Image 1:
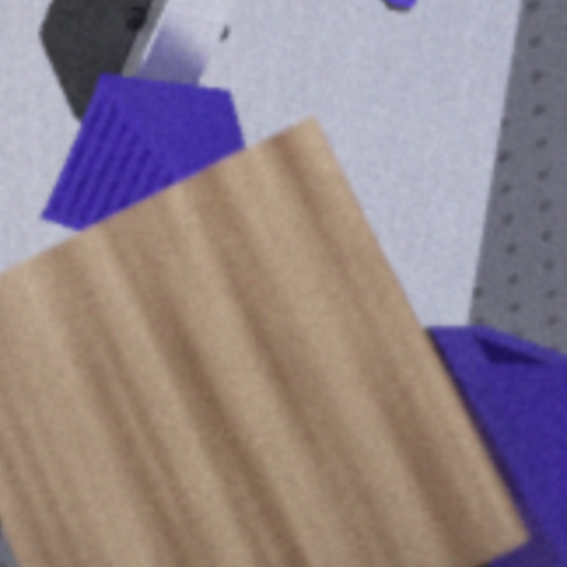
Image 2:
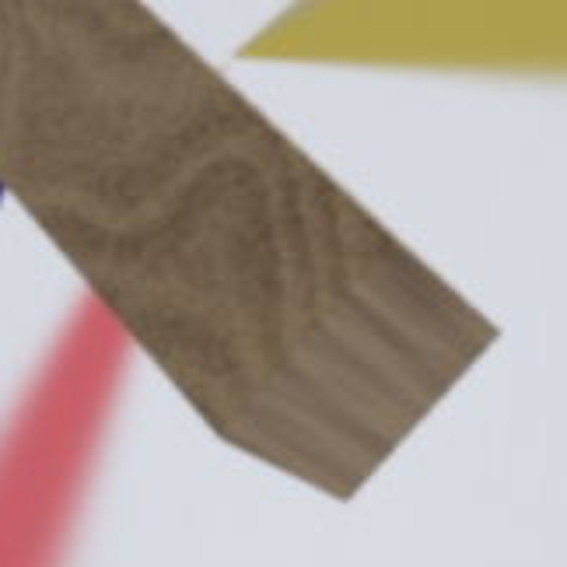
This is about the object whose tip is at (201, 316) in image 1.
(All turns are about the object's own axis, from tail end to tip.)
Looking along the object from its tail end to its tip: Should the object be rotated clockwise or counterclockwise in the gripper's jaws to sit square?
Clockwise
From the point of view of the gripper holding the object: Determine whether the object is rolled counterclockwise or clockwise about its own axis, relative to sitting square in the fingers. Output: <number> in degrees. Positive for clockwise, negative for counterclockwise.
-26
